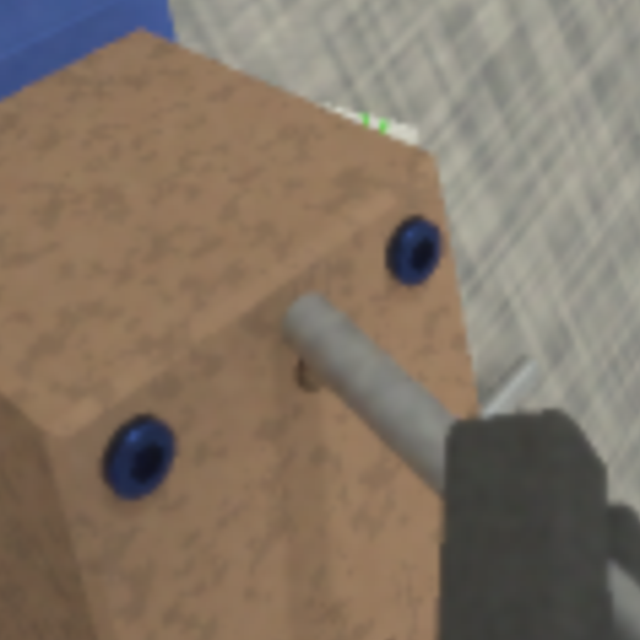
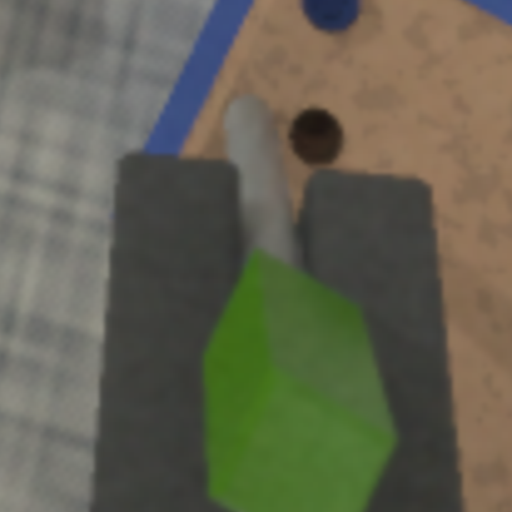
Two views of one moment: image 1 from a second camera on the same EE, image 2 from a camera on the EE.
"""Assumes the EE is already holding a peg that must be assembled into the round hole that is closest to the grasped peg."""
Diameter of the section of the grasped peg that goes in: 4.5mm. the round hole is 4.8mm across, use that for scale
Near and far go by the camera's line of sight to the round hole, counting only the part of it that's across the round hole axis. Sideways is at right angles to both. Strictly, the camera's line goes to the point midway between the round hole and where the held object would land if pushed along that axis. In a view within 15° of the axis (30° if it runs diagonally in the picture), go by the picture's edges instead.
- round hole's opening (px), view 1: [319, 362]
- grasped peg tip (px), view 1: [304, 319]
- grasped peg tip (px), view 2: [249, 121]
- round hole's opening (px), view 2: [316, 137]
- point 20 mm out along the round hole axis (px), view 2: [321, 185]
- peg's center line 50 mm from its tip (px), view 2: [300, 455]
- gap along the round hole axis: 2 mm
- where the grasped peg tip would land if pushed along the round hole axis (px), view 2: [250, 118]
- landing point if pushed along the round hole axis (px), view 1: [291, 311]
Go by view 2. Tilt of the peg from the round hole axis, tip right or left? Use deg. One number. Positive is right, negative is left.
-4
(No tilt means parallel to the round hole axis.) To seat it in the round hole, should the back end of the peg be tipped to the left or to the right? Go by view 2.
left
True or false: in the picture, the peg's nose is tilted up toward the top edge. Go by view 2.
True
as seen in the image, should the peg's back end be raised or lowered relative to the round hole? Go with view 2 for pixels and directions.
it should be raised.
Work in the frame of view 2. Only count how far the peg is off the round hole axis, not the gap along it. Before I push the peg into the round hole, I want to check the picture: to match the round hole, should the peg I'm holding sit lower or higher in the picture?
lower
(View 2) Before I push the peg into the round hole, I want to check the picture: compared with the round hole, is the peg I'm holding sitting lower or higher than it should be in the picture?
higher
